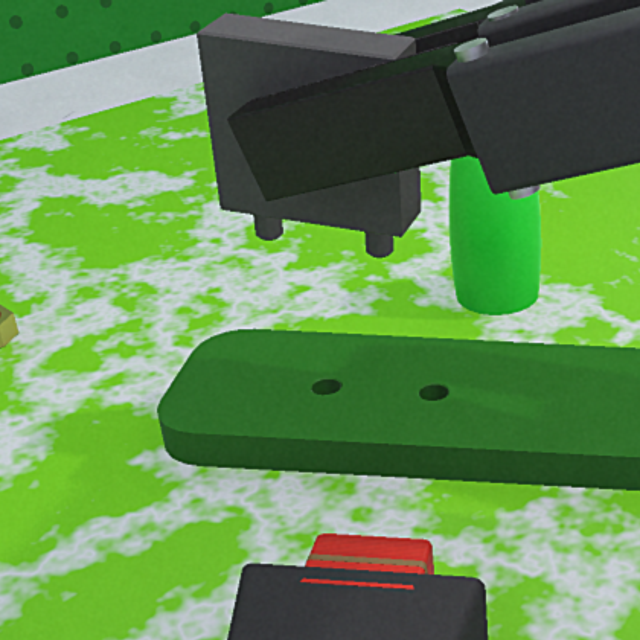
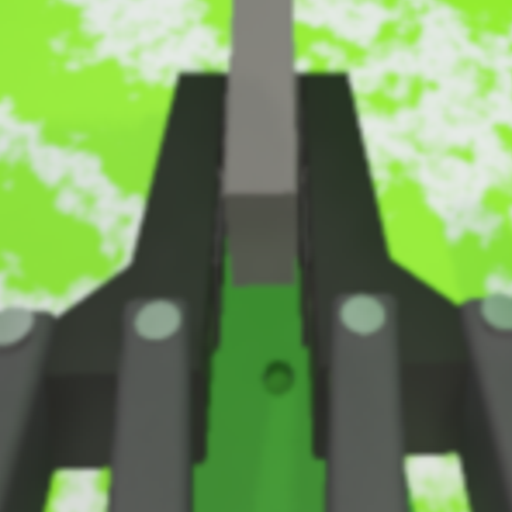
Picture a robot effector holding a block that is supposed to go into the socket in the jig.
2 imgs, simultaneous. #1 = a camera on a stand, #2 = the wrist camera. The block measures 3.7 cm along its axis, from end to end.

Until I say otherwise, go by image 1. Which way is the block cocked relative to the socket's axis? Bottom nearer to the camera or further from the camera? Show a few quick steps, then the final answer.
Bottom at (324, 244)
30 mm back along its center line: (310, 77)
If it were straight, that would be at (304, 75)
The difference has a component of 2.1 px nearer to the camera
At about 2.16 px/mm, that's 2.1 / 2.16 = 1.0 mm
Its top leans asin(1.0 / 30) = 2° that way, so its bottom points further from the camera
So: further
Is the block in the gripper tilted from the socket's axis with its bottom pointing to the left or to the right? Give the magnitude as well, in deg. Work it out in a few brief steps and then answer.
Bottom at (324, 244)
30 mm back along its center line: (310, 77)
If it were straight, that would be at (304, 75)
The difference has a component of 5.8 px to the right
At about 6.46 px/mm, that's 5.8 / 6.46 = 0.9 mm
Its top leans asin(0.9 / 30) = 2° that way, so its bottom points to the left
So: left, 2°
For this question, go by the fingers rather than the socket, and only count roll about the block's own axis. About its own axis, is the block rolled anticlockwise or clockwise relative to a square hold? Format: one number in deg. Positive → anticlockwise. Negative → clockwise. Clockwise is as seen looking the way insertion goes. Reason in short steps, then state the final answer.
Across its bottom, its midline runs from (257, 233) to (392, 254)
Square in the fingers, that would run from (257, 233) to (392, 254)
So it's rolled about 0°
So: 0
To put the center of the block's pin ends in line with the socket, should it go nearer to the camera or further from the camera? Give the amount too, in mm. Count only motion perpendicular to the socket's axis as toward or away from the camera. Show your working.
Image 1: bottom at (324, 244), socket at (379, 388)
Image 2: bottom at (265, 200), socket at (270, 316)
Let g be the gap along the axis, d the offset away from image 1's camera, and s the offset to the right in image 1
s ≈ -6.8 mm
In image 1 it looks 25.6 mm out along the axis: 0.84 g + 0.55 d + 0.01 s = 25.6
In image 2 it looks -1.1 mm across the axis (right is positive): 0.9 d + 0.43 s = -1.1
Solving: g = 29.2 mm, d = 2.0 mm
So: nearer, 2.0 mm
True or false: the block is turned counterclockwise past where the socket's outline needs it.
False
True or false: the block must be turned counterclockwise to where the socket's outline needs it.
True
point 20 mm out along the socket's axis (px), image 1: (370, 293)
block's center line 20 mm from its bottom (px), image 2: (263, 141)
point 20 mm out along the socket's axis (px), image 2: (271, 268)
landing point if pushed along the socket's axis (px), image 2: (265, 277)
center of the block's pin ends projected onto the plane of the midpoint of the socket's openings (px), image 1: (341, 386)
